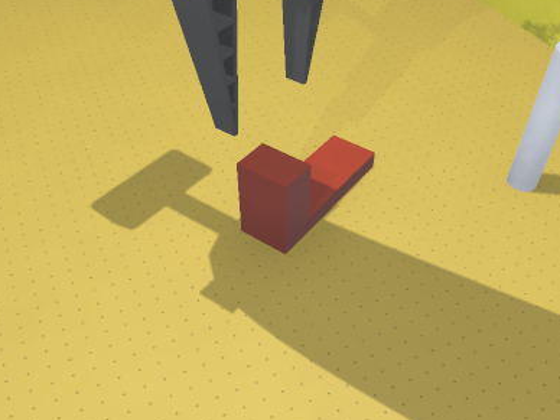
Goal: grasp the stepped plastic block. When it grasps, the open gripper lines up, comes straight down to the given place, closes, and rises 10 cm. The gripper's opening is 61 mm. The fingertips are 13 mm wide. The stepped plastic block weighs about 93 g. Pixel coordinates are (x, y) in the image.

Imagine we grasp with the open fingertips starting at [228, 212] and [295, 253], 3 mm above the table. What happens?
It's held firmly, and lifts cleanly.
